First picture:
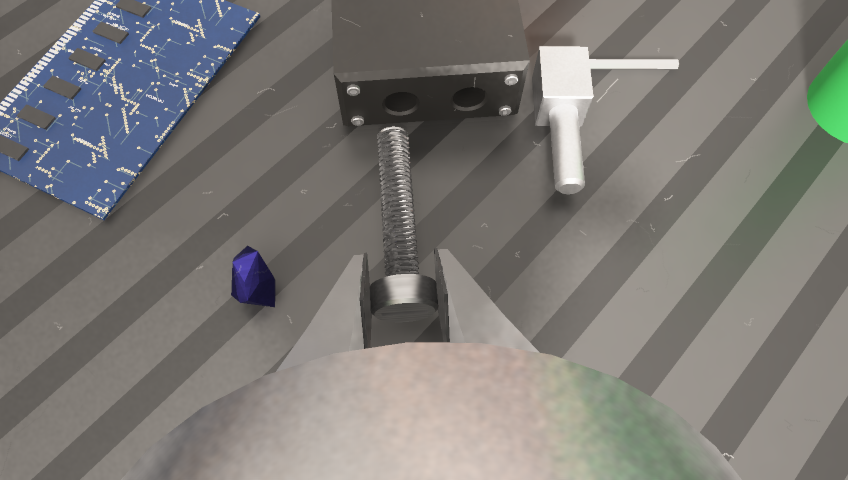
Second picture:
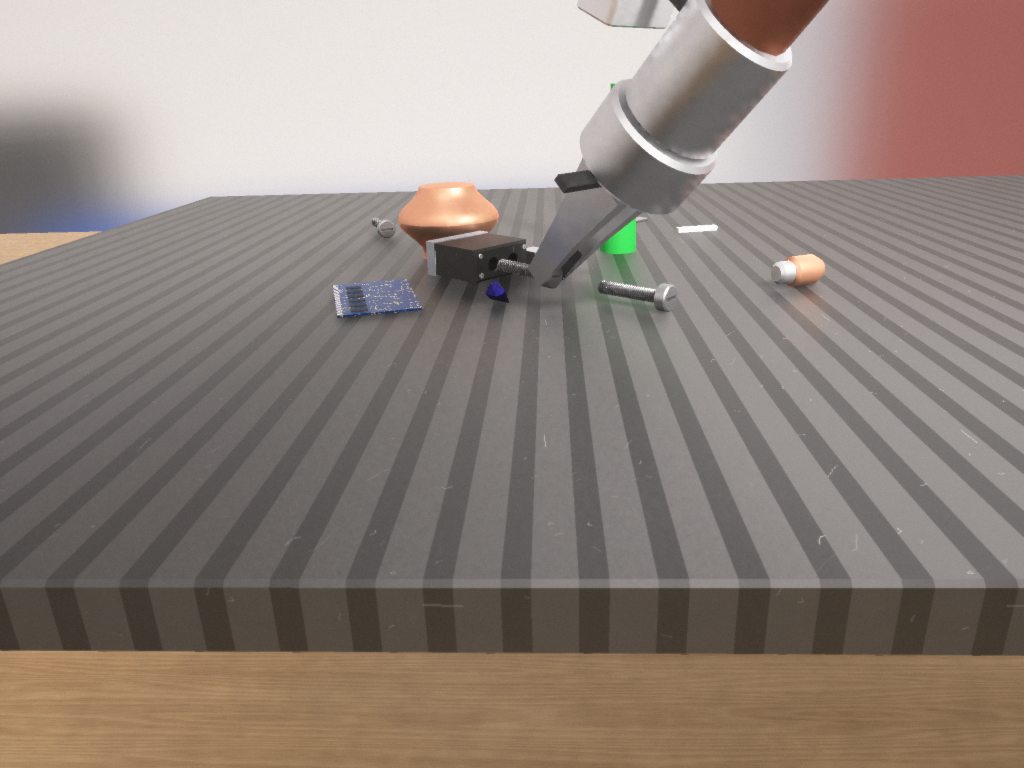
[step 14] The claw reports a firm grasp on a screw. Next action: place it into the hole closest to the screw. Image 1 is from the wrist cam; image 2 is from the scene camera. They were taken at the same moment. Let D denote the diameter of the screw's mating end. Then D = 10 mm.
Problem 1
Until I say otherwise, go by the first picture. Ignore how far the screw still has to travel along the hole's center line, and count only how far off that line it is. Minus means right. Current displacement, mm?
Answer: 3.4 mm

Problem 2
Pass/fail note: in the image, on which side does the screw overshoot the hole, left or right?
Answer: Left

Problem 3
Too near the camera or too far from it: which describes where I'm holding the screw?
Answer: Too near the camera.

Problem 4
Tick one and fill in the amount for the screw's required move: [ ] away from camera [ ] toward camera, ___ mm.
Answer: Away from camera, 2.0 mm
